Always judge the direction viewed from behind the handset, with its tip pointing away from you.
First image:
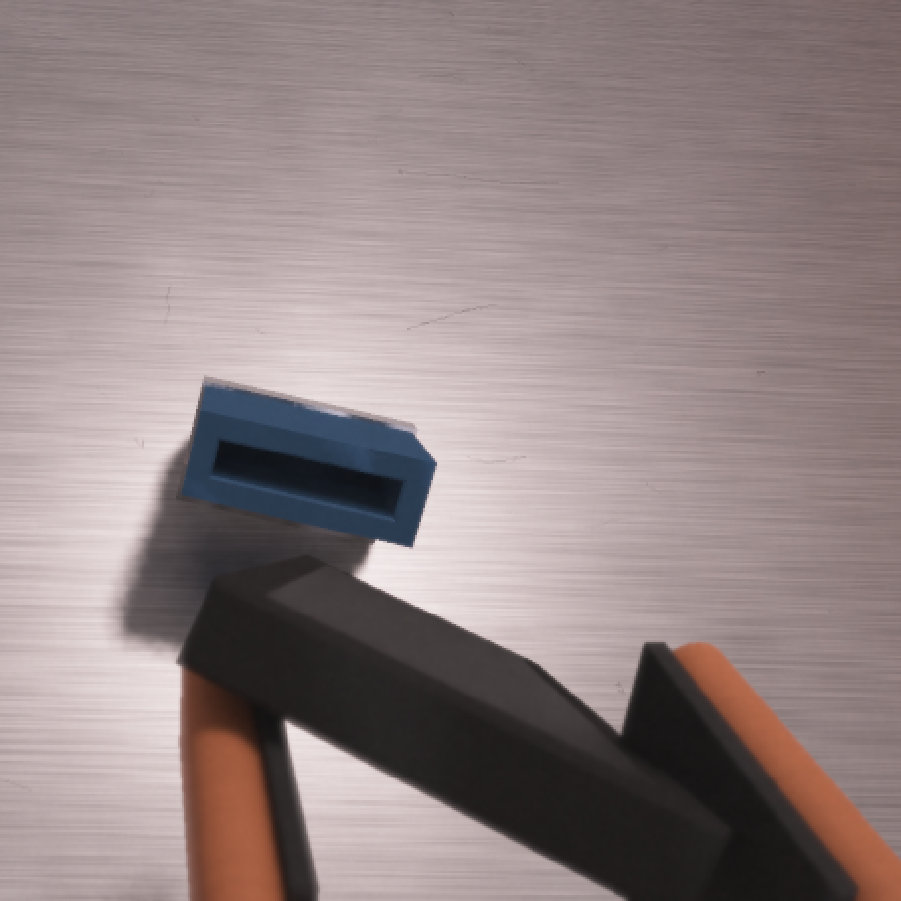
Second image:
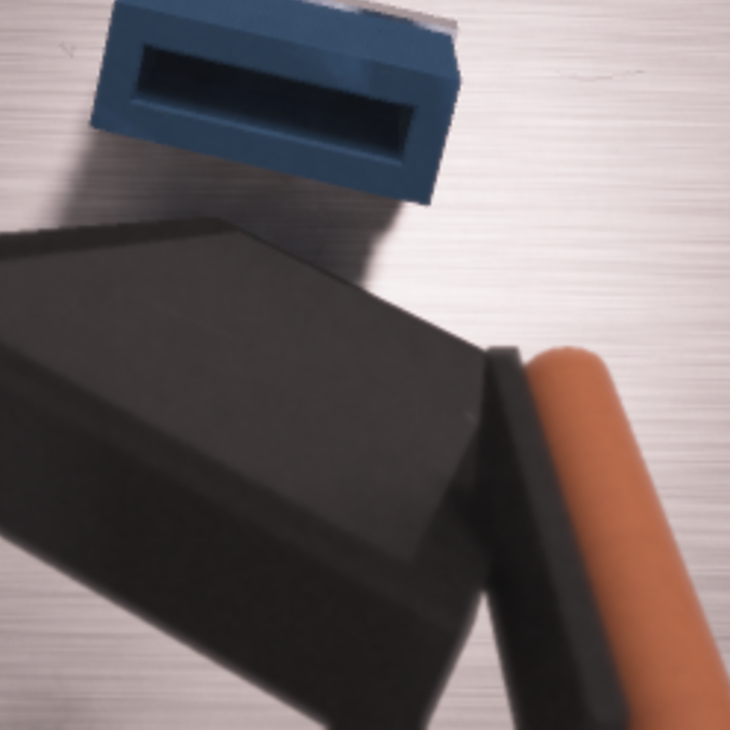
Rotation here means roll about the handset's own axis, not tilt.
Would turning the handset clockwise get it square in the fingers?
No
